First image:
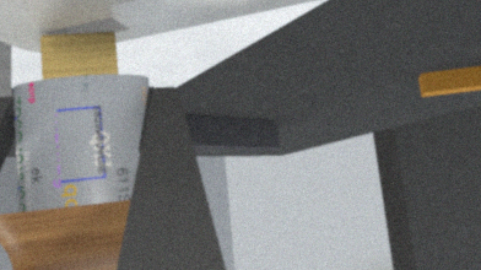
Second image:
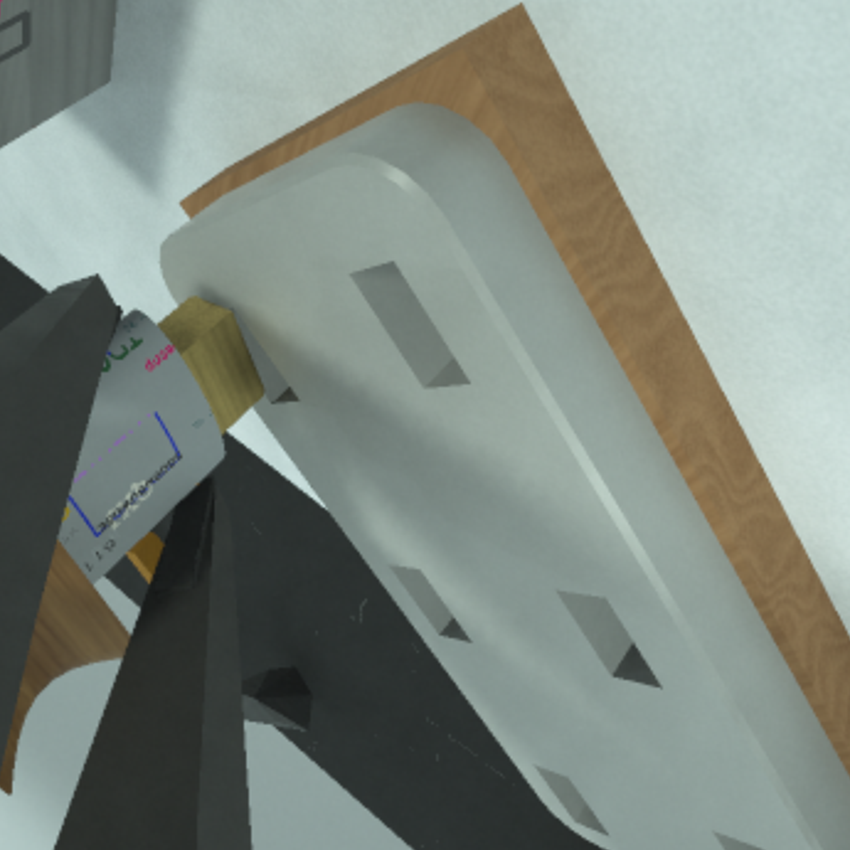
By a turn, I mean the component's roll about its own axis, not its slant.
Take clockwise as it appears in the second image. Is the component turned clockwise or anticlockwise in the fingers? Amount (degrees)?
11° clockwise

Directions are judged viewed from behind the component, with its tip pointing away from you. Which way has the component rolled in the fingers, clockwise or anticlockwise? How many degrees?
11° clockwise
